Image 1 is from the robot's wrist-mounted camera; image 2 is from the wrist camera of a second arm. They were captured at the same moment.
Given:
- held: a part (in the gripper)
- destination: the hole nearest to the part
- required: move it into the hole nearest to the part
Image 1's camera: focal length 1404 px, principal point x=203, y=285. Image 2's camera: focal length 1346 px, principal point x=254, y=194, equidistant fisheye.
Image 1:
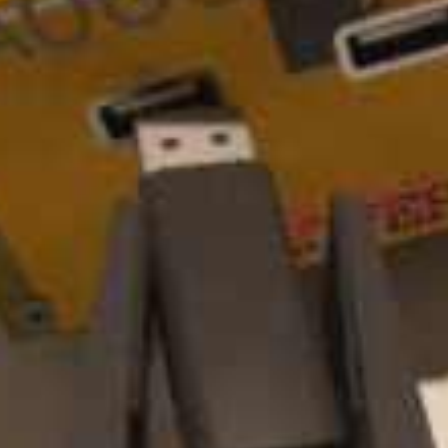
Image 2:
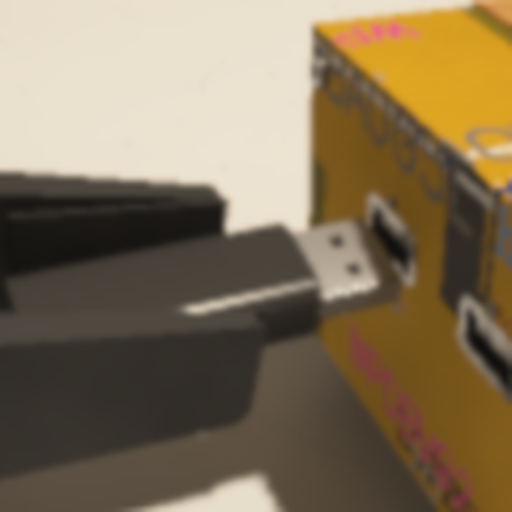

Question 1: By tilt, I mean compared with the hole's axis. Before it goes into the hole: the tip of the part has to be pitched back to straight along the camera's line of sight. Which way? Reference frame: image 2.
Toward the lens
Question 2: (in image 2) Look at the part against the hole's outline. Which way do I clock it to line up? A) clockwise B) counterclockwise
B
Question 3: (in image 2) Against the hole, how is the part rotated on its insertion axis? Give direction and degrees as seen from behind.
Clockwise 17°
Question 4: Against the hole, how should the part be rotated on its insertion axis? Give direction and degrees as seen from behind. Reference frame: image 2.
Anticlockwise 17°
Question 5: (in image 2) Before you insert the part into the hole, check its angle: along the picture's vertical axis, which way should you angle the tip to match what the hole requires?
Down
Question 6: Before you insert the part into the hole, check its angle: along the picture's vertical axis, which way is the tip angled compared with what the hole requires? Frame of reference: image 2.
Up
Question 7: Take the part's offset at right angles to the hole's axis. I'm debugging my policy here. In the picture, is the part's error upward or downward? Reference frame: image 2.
Downward
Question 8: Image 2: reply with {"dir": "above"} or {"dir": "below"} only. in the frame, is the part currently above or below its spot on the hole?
{"dir": "below"}
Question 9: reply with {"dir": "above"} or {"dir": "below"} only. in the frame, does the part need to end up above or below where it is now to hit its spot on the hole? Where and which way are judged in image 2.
{"dir": "above"}
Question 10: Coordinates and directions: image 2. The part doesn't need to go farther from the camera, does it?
Yes, it does.
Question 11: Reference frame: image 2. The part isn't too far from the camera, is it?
No, it isn't.
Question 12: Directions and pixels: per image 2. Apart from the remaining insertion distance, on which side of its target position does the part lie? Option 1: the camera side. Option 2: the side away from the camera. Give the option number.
1
